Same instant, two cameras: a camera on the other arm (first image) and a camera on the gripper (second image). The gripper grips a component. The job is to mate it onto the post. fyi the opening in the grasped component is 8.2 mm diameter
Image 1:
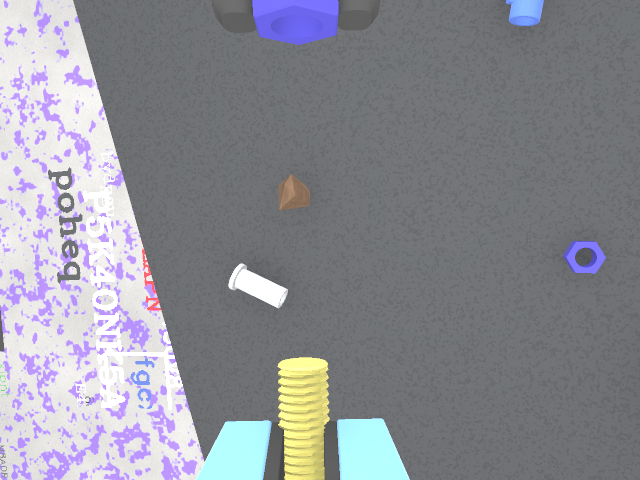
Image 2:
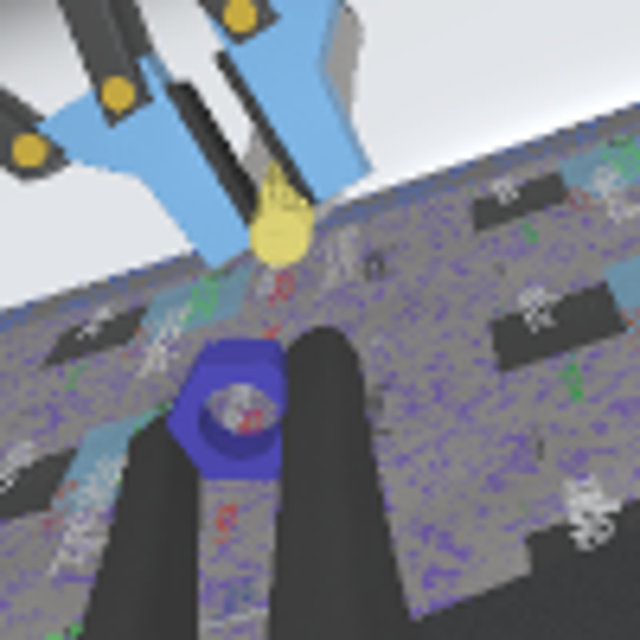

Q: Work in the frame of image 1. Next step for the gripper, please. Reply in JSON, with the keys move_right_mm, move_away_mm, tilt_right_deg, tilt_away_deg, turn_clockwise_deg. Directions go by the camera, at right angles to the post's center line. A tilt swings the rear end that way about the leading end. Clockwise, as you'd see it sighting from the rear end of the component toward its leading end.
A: {"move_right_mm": 0.0, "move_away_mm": 0.0, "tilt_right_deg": 0, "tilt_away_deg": 0, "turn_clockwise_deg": 0}
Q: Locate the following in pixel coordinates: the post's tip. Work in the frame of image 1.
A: x=302, y=362
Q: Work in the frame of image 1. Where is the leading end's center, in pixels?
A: x=296, y=26
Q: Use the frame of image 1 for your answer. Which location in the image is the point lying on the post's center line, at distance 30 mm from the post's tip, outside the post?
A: x=299, y=168
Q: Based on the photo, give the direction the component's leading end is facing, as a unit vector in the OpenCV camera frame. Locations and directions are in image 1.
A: [0.02, 1.00, -0.02]
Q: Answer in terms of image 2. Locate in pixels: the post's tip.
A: x=279, y=239
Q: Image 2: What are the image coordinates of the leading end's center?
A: x=245, y=396
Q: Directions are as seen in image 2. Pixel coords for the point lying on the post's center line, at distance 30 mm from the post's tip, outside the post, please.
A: x=261, y=320
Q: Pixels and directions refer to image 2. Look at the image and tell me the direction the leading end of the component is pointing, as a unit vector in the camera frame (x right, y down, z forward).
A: [0.11, -0.12, 0.99]
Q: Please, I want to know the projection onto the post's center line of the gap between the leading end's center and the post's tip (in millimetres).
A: 52.4 mm
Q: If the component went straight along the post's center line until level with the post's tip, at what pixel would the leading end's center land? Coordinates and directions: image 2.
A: x=279, y=239
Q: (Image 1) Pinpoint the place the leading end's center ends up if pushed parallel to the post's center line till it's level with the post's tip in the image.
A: x=302, y=362
